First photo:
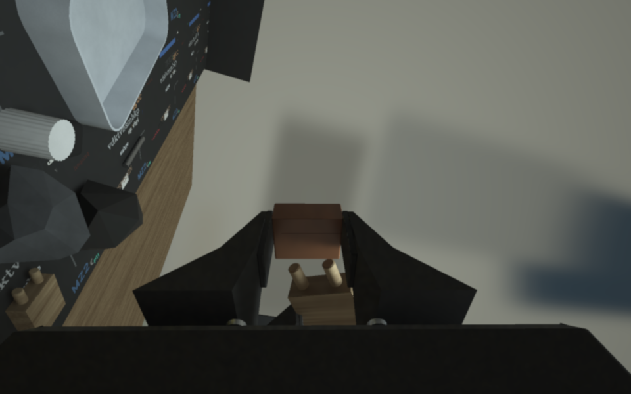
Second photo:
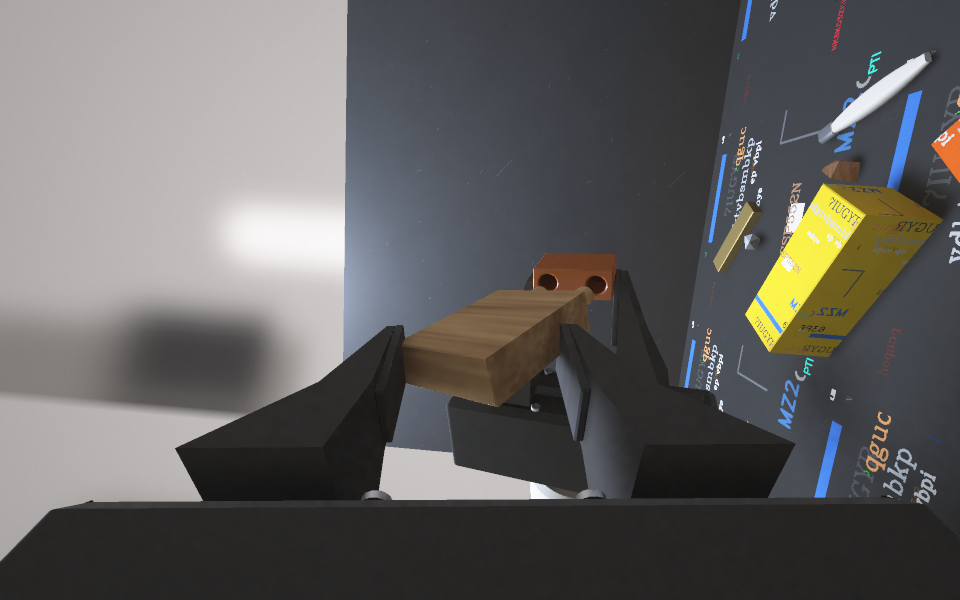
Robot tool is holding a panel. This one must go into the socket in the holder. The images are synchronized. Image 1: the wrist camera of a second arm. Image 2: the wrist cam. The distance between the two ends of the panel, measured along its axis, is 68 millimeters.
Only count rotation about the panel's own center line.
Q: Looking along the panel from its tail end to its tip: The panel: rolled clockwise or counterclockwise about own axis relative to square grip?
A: Counterclockwise
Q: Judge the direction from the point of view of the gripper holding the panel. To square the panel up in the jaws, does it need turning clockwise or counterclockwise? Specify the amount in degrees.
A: 14 degrees clockwise
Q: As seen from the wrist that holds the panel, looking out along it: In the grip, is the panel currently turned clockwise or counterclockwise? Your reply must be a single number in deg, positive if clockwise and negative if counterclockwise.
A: -14
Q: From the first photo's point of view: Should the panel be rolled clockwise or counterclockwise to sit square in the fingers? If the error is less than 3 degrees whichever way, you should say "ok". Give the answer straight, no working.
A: Counterclockwise
